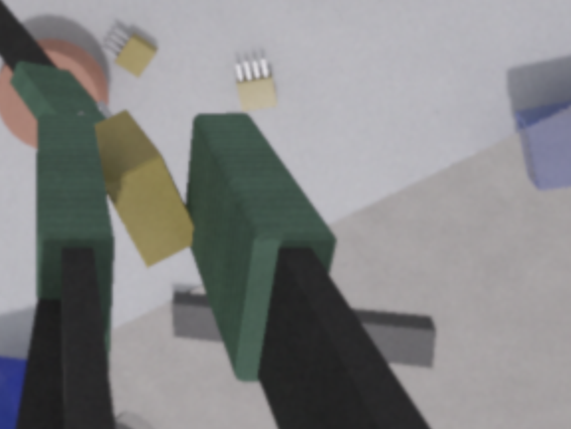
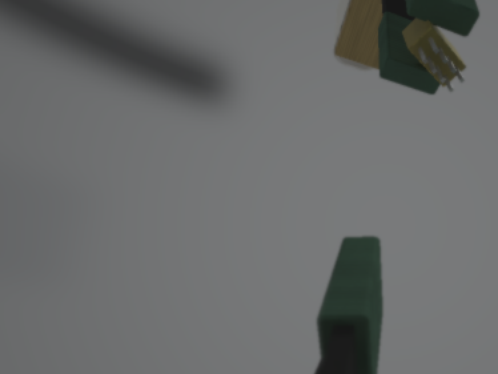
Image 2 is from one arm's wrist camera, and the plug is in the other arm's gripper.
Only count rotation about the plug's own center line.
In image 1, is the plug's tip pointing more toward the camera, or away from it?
Away

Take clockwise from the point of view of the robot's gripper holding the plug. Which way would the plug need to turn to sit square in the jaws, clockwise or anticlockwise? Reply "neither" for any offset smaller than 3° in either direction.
Clockwise

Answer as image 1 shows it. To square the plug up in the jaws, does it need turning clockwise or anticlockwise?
Clockwise

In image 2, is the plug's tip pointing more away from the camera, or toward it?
Toward

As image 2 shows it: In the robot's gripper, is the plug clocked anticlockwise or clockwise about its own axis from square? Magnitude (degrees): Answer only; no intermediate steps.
25.5° clockwise
